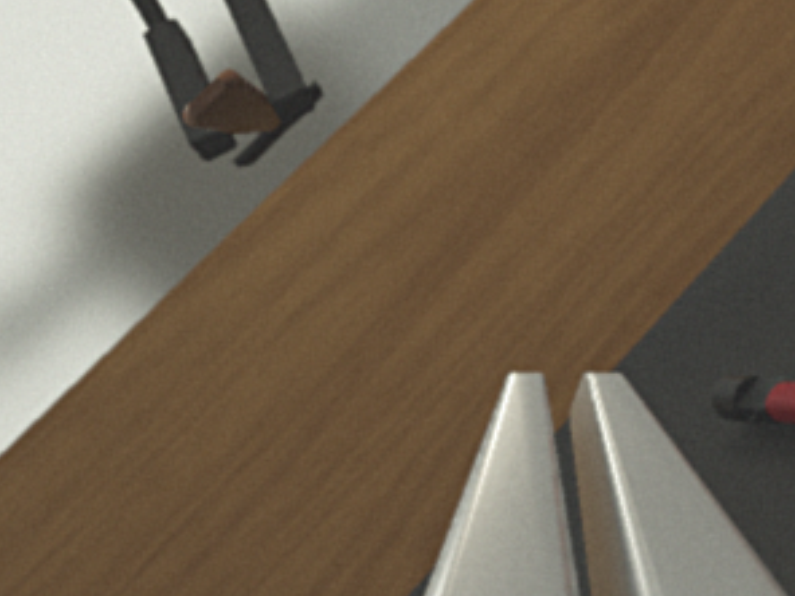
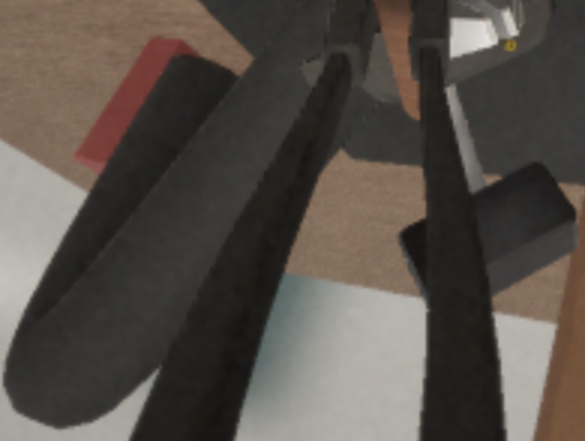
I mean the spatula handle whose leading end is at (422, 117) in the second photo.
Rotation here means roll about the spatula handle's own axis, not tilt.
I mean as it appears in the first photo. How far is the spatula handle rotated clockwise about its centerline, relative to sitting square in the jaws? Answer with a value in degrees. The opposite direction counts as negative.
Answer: -18
